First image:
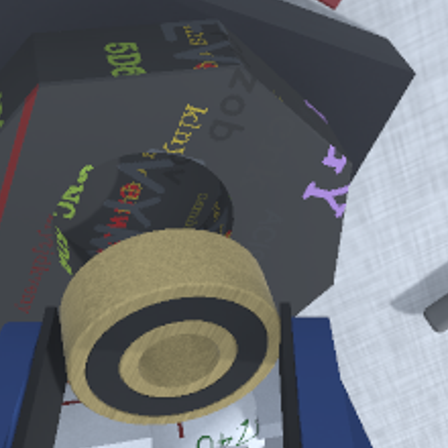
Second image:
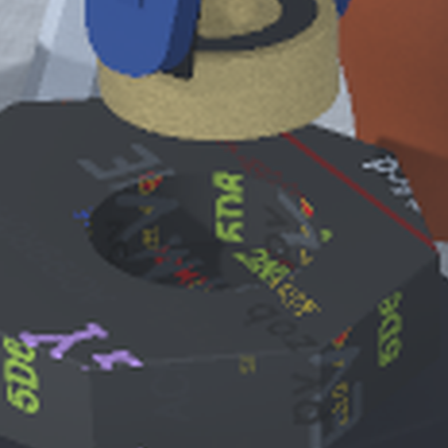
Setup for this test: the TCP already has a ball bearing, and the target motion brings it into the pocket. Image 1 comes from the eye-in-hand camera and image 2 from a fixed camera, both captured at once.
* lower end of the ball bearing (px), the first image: (165, 306)
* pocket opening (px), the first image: (145, 229)
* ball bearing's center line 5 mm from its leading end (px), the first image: (172, 333)
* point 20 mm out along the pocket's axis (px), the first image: (168, 318)
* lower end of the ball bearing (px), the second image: (220, 85)
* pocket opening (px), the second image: (206, 229)
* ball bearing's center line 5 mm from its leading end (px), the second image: (218, 46)
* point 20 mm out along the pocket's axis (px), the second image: (200, 81)
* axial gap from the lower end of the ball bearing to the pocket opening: 20.2 mm
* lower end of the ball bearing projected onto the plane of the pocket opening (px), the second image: (225, 234)
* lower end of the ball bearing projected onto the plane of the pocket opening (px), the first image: (142, 217)
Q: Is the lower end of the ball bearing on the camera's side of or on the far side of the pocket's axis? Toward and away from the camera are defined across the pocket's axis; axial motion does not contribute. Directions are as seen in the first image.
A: camera's side
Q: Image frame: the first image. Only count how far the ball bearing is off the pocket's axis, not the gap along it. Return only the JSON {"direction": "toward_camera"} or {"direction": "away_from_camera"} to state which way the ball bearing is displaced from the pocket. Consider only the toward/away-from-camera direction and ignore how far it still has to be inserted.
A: {"direction": "toward_camera"}
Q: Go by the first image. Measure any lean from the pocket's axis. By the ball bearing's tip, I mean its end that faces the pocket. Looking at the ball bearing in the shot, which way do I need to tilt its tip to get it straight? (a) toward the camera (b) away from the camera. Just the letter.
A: b
